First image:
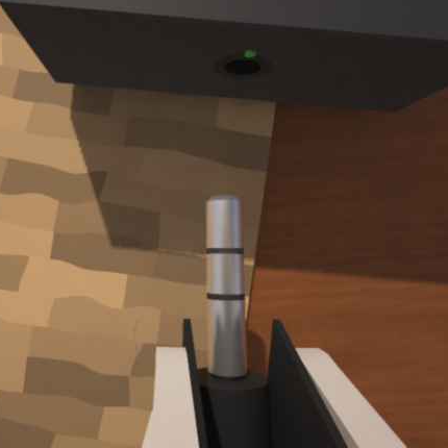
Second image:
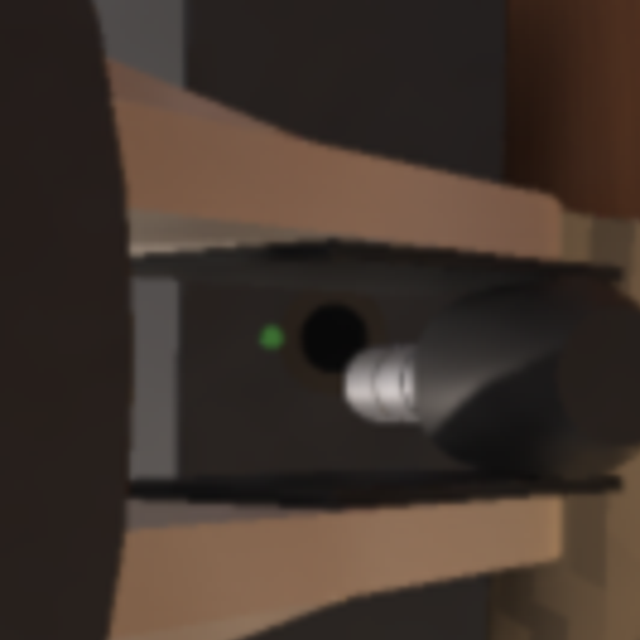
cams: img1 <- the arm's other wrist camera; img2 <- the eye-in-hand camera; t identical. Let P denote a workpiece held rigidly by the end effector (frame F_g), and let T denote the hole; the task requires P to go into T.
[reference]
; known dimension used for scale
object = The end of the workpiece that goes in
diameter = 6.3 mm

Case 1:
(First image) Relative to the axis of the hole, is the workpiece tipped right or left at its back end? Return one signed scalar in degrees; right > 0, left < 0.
5.5
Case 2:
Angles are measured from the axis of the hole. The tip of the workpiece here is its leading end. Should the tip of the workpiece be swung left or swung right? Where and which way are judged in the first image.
It should be swung right.
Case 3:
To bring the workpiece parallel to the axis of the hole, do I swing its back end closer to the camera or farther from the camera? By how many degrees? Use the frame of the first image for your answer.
4.4° farther
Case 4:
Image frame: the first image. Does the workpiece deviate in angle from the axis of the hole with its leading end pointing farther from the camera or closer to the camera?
farther
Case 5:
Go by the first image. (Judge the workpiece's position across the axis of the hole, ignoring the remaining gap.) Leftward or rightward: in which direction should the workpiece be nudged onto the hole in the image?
Rightward
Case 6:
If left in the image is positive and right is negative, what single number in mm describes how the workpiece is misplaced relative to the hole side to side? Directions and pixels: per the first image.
+2 mm
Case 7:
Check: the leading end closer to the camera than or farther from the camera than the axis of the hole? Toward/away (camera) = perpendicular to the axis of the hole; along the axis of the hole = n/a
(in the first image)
closer
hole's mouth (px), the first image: (242, 67)
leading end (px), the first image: (223, 197)
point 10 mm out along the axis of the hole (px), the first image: (238, 116)
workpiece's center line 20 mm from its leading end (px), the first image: (226, 314)
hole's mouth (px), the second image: (334, 338)
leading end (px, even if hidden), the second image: (379, 384)
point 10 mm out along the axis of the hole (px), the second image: (371, 344)
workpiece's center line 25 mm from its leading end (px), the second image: (476, 381)
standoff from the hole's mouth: 27 mm
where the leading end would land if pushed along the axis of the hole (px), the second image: (278, 364)
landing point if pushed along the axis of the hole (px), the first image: (234, 53)
